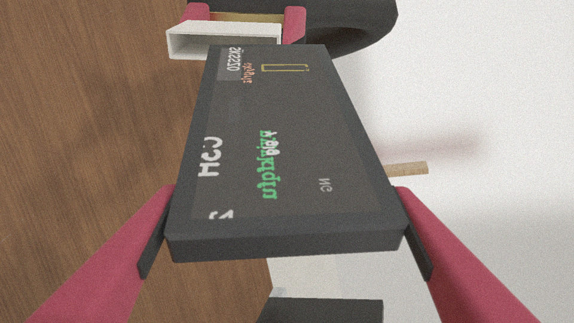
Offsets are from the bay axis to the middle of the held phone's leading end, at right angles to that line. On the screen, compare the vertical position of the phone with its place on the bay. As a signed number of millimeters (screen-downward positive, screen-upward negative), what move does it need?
-0.8 mm
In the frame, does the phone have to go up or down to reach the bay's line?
It has to go up in the frame.
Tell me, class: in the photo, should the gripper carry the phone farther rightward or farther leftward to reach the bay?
It should carry it farther leftward.
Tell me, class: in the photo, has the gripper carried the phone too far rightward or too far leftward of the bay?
It has carried it too far rightward.
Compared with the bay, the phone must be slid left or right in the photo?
Left
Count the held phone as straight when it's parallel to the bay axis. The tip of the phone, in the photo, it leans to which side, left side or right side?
left
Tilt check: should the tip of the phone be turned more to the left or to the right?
right
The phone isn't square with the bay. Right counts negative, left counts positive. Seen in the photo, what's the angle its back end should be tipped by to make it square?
5°
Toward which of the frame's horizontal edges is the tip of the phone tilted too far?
Toward the top edge
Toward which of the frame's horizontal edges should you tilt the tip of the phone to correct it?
Toward the bottom edge
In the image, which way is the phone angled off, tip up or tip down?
Tip up
